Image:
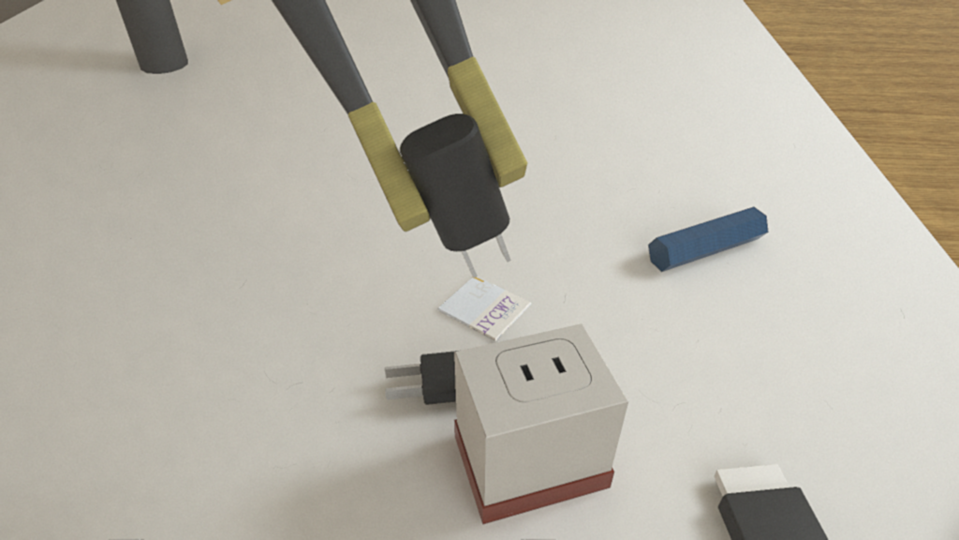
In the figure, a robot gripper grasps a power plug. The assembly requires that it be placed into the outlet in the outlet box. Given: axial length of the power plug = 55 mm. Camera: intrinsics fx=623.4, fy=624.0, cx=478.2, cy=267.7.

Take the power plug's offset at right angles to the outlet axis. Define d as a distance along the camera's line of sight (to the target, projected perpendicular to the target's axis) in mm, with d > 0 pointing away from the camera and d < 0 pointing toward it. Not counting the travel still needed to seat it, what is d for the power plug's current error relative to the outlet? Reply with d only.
11

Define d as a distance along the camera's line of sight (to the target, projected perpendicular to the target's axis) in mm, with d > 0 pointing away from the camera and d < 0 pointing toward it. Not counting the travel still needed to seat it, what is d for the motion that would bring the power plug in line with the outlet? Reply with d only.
-11

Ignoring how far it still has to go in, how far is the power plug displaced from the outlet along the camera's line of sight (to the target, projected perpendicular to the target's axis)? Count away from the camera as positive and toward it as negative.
+11 mm

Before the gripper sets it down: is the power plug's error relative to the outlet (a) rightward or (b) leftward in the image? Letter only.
b

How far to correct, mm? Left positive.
-21 mm

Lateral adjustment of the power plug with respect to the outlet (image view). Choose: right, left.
Right

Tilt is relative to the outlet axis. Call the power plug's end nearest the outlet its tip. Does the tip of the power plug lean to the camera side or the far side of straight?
It leans to the far side, by 6°.

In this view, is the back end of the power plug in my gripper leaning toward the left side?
Yes

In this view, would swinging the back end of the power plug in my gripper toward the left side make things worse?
Yes

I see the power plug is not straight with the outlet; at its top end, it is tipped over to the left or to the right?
It is tipped to the left.
